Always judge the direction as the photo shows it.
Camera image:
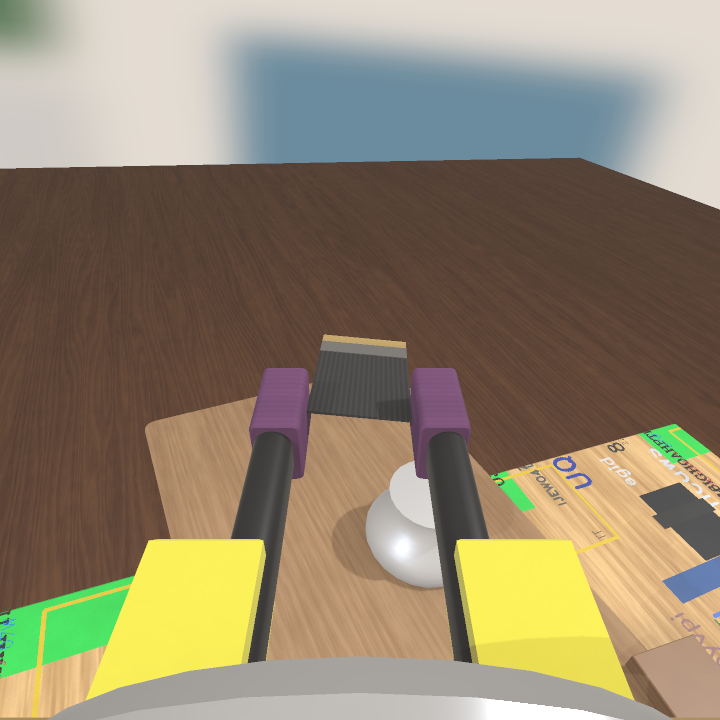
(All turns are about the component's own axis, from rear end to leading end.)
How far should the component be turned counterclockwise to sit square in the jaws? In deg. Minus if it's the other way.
4.8
